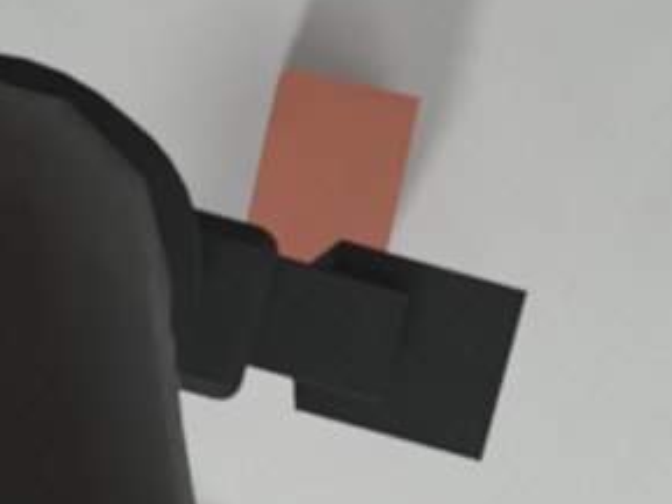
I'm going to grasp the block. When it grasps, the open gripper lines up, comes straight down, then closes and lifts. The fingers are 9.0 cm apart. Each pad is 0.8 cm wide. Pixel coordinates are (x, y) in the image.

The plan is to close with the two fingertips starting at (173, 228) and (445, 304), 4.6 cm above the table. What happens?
It's held firmly, and lifts cleanly.
